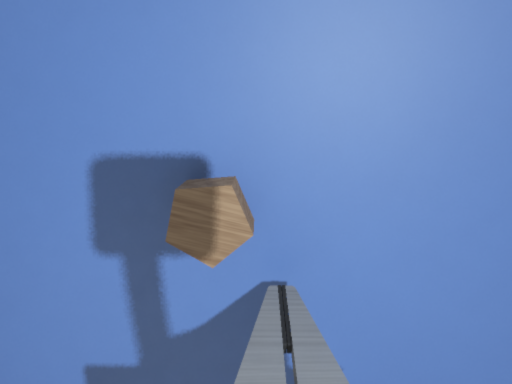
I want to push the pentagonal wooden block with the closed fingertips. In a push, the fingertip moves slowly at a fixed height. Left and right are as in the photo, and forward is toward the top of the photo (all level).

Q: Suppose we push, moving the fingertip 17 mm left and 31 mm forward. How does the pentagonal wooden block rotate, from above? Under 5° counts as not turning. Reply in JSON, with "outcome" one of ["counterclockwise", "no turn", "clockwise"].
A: {"outcome": "counterclockwise"}

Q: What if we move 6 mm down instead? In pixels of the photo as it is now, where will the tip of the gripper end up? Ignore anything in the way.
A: (280, 282)

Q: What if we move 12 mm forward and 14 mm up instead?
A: (284, 278)

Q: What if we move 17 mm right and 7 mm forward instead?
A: (322, 274)

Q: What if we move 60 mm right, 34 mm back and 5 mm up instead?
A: (417, 365)
